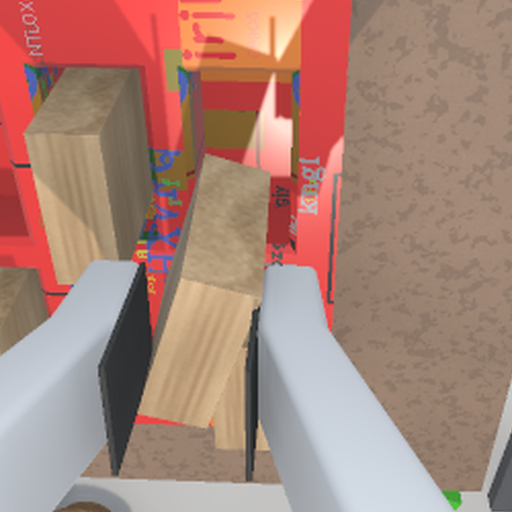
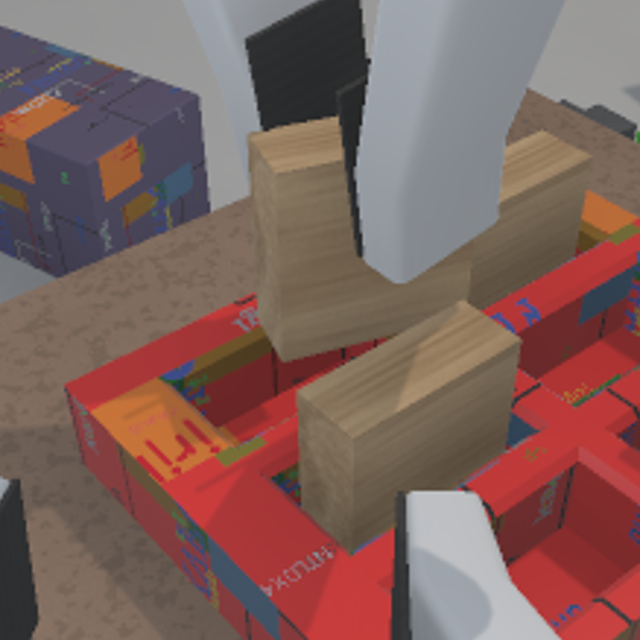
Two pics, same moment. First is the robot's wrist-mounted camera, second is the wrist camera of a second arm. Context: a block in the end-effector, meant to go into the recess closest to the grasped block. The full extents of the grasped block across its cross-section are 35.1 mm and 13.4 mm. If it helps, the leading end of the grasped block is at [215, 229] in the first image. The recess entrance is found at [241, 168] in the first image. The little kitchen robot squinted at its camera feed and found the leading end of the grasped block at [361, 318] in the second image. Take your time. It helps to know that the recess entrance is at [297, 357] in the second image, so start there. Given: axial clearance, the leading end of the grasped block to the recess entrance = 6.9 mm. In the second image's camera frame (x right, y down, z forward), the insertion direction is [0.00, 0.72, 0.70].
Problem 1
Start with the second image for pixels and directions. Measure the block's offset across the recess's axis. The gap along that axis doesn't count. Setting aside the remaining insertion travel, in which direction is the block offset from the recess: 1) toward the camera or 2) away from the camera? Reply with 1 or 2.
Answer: 2
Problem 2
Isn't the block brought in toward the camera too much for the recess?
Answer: No
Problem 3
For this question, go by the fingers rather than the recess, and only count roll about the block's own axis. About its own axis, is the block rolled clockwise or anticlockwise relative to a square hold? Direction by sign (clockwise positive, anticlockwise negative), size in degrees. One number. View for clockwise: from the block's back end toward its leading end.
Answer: 18
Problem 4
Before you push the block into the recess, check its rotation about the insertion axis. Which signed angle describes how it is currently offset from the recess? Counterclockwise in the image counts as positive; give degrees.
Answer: -18°
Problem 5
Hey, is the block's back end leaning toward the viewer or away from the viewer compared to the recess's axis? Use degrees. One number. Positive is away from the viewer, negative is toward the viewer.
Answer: 2
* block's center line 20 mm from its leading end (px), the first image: [205, 294]
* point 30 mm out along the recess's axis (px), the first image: [227, 258]
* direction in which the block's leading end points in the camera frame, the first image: [0.02, -0.61, 0.80]
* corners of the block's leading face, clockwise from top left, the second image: [257, 318], [433, 277], [466, 317], [282, 362]
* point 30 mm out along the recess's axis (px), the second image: [292, 218]
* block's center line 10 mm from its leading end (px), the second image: [363, 271]
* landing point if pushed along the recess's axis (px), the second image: [361, 347]
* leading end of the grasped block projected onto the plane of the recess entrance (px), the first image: [219, 210]
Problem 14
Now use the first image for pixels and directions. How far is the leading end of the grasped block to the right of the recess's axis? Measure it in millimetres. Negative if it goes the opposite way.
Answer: -3.2
